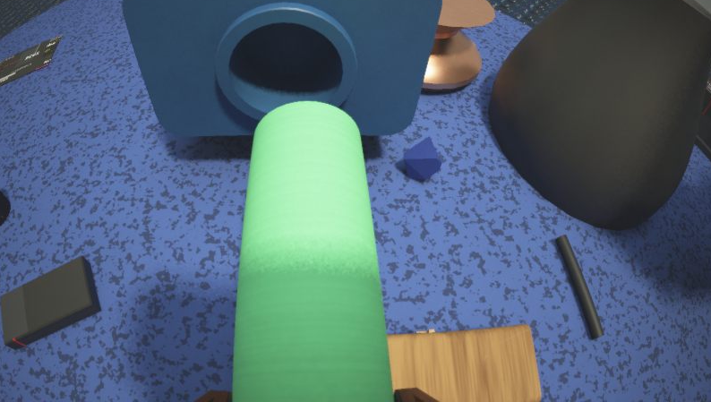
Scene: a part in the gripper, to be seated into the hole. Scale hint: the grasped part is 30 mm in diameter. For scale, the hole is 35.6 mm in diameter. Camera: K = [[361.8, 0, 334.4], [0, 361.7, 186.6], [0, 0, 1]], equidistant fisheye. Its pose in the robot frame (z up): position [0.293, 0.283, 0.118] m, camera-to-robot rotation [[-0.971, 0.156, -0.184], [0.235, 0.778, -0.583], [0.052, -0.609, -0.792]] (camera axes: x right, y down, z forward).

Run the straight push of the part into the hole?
No. Shift the part 8 mm to the left and 8 mm toward the viewer. Then guide it straight in.
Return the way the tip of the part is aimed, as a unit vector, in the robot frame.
[-0.18, -0.98, -0.01]
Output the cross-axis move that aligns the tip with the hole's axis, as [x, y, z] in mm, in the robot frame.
[6.9, -1.4, 8.3]
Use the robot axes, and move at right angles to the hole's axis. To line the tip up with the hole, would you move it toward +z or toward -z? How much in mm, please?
8 mm +z
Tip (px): (307, 143)
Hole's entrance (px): (285, 73)
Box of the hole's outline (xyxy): [228, 22, 342, 115]
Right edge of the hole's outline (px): (342, 76)
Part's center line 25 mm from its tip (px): (307, 218)
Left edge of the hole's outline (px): (228, 71)
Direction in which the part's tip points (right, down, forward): [-0.06, -0.78, 0.62]
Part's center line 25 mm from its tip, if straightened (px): (306, 219)
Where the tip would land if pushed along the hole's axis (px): (307, 94)
